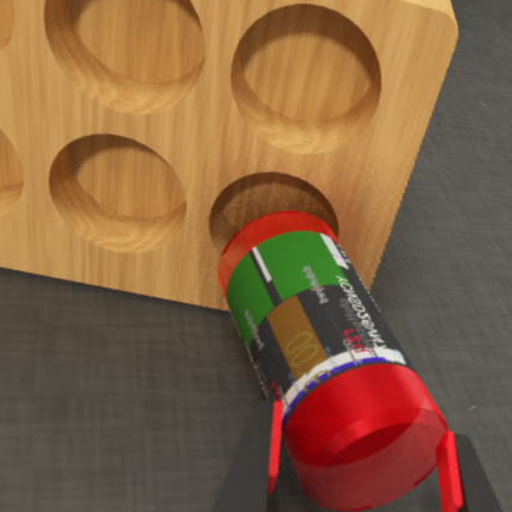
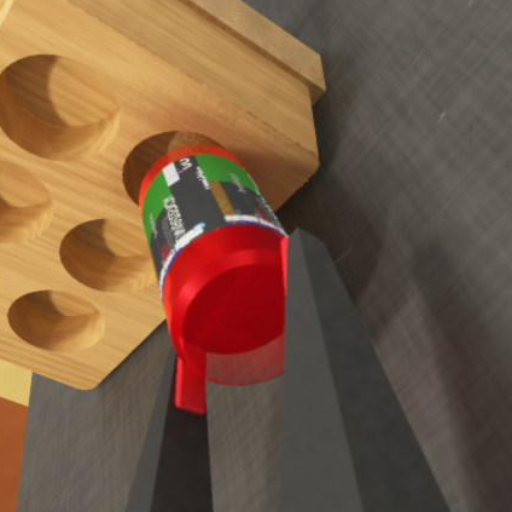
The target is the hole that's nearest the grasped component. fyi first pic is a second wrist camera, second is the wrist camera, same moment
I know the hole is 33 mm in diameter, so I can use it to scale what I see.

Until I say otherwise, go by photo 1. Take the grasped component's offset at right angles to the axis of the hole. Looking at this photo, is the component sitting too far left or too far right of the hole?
It's sitting too far right.
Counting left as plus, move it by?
1 mm
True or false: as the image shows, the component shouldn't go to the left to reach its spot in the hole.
False
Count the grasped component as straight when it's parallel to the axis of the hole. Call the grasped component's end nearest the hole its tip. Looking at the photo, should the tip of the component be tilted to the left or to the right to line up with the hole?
To the right.
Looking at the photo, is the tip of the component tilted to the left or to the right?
To the left.
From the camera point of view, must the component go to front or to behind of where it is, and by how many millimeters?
To front, 4 mm
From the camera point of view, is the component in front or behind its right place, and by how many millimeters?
Behind, 4 mm
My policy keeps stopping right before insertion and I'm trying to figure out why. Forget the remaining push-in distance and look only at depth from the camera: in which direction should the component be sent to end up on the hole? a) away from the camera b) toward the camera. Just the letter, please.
b
